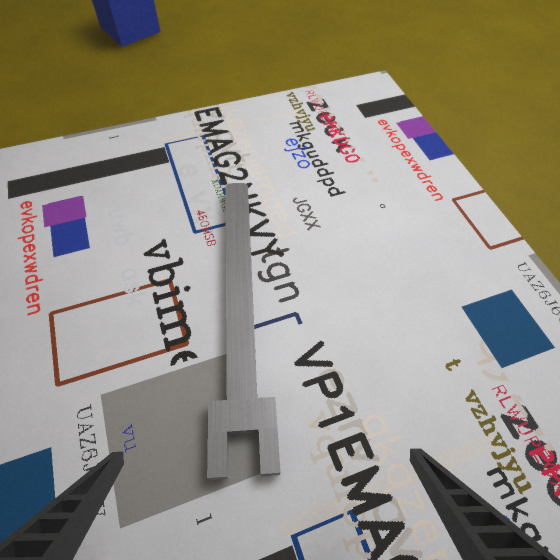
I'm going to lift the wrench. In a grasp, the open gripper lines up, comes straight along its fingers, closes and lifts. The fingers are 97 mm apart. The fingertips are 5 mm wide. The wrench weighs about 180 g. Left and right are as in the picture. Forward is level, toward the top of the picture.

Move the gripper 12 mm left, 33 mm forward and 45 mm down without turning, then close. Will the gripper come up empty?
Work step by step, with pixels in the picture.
Open fingertips: (139, 397) and (346, 395)
Their height above the table: 6 mm
Way in: clear.
The fingers overlap it by 5 mm from their tips.
Width at the pads: 30 mm
Once gripped, the pads press on it head-on.
Weight: about 180 g
Center of mass: (240, 317)
The pads can hold that.
Answer: No.

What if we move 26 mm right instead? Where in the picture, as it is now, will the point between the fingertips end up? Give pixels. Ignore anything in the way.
(345, 456)

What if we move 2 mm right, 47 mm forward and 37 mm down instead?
(273, 363)

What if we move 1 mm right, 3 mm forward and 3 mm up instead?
(271, 443)

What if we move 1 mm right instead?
(272, 456)

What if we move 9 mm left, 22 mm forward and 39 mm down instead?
(248, 418)

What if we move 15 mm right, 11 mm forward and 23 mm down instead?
(305, 435)

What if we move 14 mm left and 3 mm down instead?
(227, 457)

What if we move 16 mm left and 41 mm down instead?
(231, 472)
